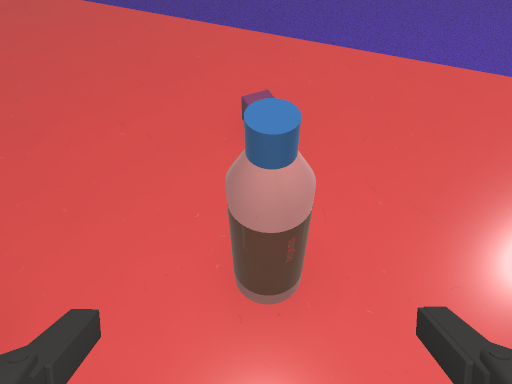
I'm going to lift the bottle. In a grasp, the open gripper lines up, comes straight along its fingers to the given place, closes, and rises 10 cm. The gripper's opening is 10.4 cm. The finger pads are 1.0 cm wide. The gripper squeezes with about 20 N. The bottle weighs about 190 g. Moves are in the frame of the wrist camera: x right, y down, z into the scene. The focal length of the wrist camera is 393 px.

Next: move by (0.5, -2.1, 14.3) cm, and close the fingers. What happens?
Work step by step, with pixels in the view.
Open fingertips: (188, 223) and (338, 222)
Their height above the table: 5.5 cm
Way in: clear.
The fingers overlap it by 5.0 cm from their tips.
Width at the pads: 5.2 cm
Once gripped, the pads press on it head-on.
Weight: about 190 g
Center of mass: (269, 224)
The pads can hold that.
Answer: It's held firmly, and lifts cleanly.

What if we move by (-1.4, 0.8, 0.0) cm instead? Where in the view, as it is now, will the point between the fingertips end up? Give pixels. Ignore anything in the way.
(217, 345)

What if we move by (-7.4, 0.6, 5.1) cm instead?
(96, 297)

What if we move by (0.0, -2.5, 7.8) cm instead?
(257, 226)

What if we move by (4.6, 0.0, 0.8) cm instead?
(389, 314)

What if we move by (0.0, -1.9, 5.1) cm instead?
(257, 242)

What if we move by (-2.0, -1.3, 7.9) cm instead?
(220, 248)

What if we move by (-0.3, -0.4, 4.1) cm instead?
(251, 280)

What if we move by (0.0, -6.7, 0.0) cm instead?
(258, 118)
